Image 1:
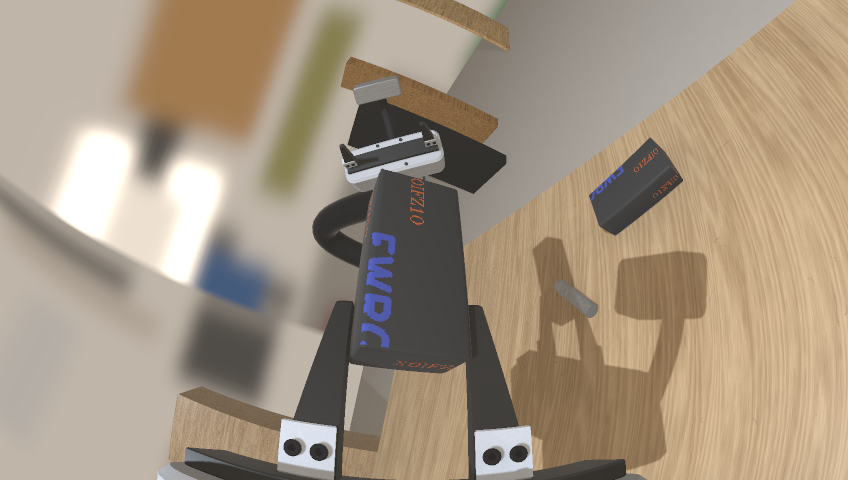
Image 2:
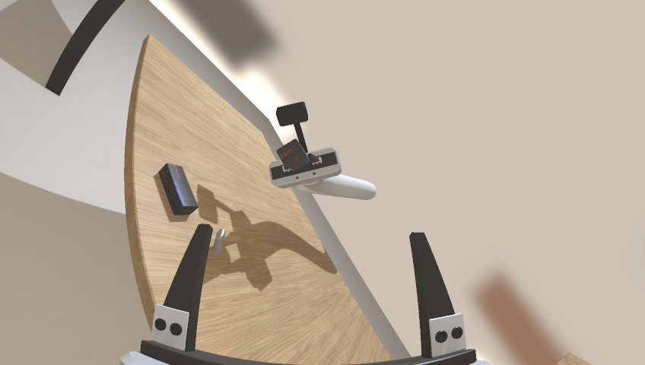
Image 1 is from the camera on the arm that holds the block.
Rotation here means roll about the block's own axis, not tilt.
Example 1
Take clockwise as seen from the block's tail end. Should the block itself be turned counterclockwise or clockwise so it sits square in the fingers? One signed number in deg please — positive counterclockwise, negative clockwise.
17

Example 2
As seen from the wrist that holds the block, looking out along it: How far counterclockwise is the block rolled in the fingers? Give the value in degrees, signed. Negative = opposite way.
-17

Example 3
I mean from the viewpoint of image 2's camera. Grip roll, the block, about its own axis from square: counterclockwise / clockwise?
Counterclockwise

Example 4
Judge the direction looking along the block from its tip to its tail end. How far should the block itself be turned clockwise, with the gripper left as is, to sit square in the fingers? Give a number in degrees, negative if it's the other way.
17
